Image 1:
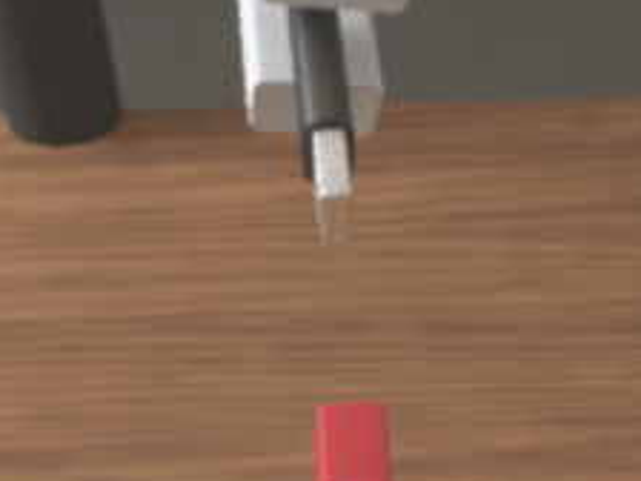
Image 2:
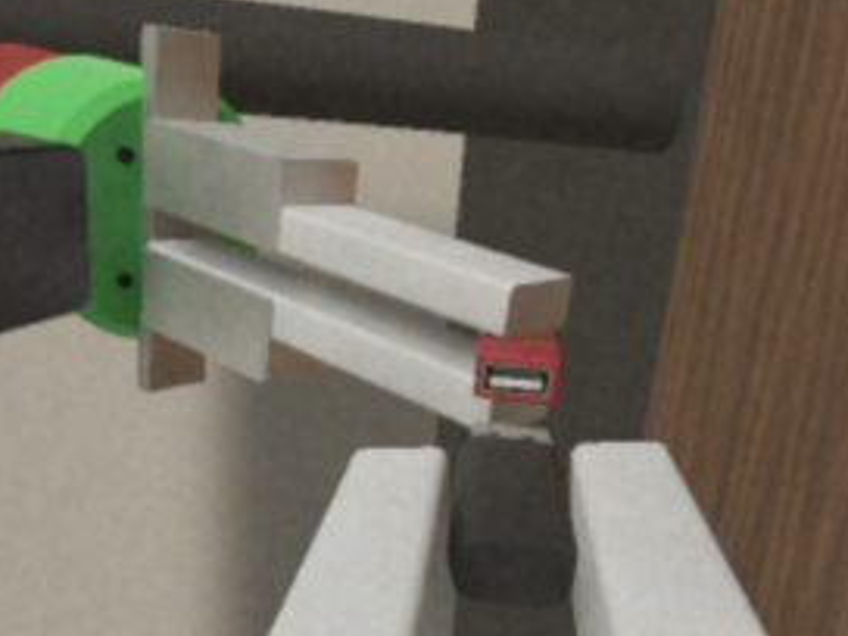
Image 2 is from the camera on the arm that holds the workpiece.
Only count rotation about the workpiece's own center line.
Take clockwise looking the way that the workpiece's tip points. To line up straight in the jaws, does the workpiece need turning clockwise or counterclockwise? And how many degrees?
9° counterclockwise

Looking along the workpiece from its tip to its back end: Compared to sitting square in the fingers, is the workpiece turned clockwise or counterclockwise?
Counterclockwise
